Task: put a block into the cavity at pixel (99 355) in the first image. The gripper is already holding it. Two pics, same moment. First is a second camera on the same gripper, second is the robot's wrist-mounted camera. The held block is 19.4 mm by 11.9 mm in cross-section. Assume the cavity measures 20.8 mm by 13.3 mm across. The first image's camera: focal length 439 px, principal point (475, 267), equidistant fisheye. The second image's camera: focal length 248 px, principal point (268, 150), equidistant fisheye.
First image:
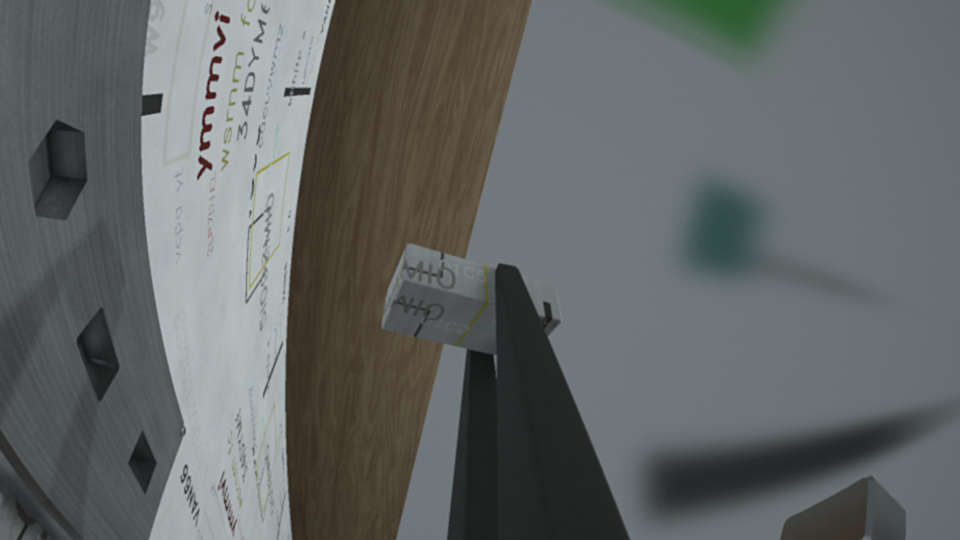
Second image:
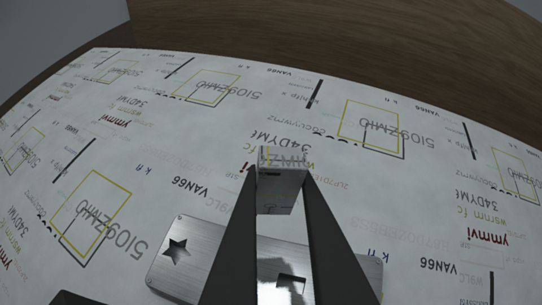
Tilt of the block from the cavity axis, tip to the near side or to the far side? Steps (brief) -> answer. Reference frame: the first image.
Tip at (393, 287)
20 mm back along its center line: (472, 307)
If it were straight, that would be at (475, 299)
The difference has a component of 1.7 px to the far side
At about 1.15 px/mm, that's 1.7 / 1.15 = 1.5 mm
Its rear end leans asin(1.5 / 20) = 4° that way, so its tip points to the near side
Answer: near side
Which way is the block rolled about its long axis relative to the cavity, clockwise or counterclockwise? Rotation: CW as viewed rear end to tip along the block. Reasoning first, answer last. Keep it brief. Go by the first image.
Across its tip, its midline runs from (390, 305) to (396, 269)
Matched to the cavity, that would run from (392, 300) to (394, 274)
So it's rolled about 17° counterclockwise
Answer: counterclockwise
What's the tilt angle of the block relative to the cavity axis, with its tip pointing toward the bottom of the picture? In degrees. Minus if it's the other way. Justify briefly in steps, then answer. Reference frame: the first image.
Tip at (393, 287)
20 mm back along its center line: (472, 307)
If it were straight, that would be at (475, 299)
The difference has a component of 7.7 px toward the bottom of the picture
At about 4.06 px/mm, that's 7.7 / 4.06 = 1.9 mm
Its rear end leans asin(1.9 / 20) = 5° that way, so its tip points toward the top of the picture
Answer: -5
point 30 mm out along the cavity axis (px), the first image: (203, 382)
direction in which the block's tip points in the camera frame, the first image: [-0.92, -0.26, -0.29]
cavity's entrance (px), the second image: (290, 283)
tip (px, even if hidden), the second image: (271, 205)
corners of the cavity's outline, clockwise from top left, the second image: (279, 272), (306, 278), (303, 294), (274, 288)
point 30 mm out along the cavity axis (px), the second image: (294, 272)
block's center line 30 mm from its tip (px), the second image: (279, 170)
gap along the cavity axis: 71.3 mm
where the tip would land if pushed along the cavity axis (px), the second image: (270, 252)
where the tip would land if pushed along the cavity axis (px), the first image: (123, 240)
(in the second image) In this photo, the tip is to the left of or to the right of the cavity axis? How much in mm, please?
left, 18.4 mm
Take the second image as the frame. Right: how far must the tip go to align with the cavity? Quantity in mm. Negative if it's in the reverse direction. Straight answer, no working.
18.4
